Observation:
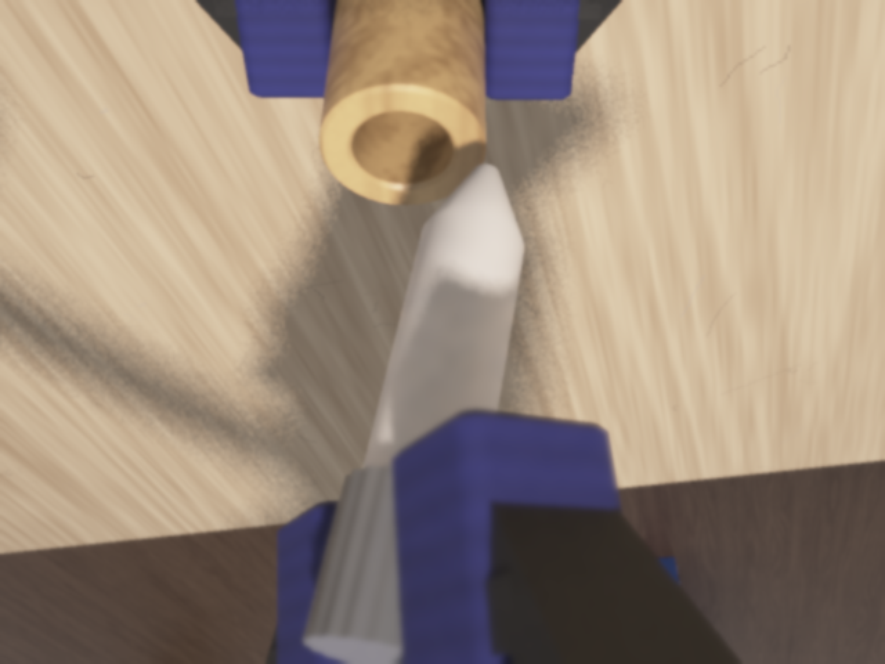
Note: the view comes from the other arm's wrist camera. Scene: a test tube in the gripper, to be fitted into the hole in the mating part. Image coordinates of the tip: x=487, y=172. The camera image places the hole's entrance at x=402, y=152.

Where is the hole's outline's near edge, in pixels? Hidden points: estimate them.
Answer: x=401, y=114
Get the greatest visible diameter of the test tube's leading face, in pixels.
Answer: 25
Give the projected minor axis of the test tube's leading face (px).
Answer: 16
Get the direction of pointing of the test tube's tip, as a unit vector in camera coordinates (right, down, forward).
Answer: [0.18, -0.85, 0.50]
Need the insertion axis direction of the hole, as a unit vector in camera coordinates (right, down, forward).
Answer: [0.02, -0.84, 0.54]
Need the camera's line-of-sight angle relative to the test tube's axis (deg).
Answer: 49
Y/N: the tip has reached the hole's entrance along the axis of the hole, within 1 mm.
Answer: no
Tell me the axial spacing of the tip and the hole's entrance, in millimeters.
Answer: 7
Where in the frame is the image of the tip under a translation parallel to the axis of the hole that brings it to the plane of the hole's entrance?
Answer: x=486, y=116
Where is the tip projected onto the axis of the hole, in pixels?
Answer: x=399, y=207
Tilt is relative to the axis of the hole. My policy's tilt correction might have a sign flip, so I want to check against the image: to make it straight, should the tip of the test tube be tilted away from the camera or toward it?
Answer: The tip should be tilted away from the camera.
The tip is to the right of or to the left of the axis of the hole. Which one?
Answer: right
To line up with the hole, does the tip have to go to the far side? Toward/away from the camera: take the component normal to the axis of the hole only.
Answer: yes
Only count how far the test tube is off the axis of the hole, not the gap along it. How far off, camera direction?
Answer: 5 mm too close to the camera.
